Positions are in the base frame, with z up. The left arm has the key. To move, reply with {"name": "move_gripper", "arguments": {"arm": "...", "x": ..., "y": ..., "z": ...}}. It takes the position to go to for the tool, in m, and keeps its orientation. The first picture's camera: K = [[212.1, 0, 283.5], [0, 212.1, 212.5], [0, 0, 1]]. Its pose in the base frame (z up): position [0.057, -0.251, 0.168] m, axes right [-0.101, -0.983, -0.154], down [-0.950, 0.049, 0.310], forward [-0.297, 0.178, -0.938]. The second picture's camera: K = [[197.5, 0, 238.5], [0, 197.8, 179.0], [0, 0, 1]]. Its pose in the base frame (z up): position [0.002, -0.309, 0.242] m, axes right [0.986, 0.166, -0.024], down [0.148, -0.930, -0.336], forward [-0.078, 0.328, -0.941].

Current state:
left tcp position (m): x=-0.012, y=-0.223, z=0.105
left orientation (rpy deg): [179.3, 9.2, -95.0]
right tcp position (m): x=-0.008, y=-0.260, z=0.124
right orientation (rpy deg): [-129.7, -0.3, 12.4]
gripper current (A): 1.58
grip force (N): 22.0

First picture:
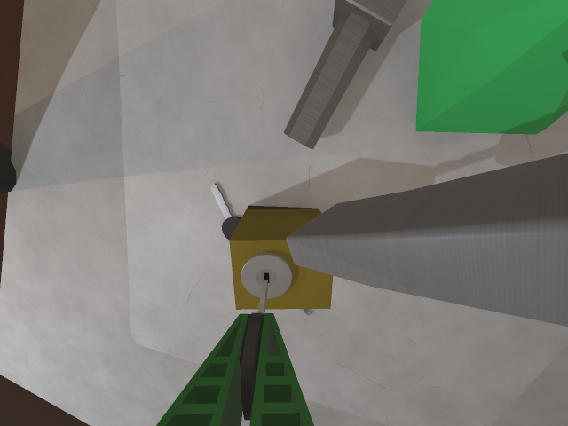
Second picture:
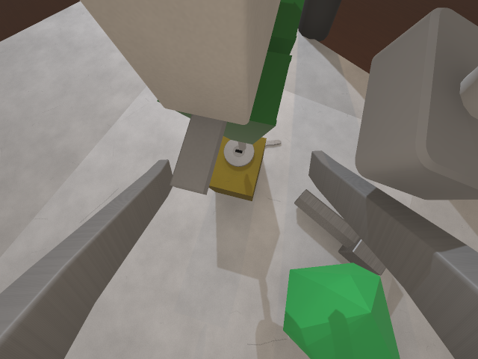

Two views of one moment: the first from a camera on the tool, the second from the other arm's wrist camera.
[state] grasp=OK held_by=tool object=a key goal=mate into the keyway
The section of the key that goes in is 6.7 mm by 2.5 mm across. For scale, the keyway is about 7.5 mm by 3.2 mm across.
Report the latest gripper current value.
1.58 A
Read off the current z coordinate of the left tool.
0.105 m
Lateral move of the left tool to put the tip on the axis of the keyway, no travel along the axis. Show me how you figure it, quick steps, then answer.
Now at x=-0.012, y=-0.223, z=0.105
Move by x=-0.005, y=0.001, z=0.000
x: -0.012 - 0.005 = -0.017
y: -0.223 + 0.001 = -0.222
z: 0.105 + 0.000 = 0.105
Final answer: {"name": "move_gripper", "arguments": {"arm": "left", "x": -0.017, "y": -0.222, "z": 0.105}}
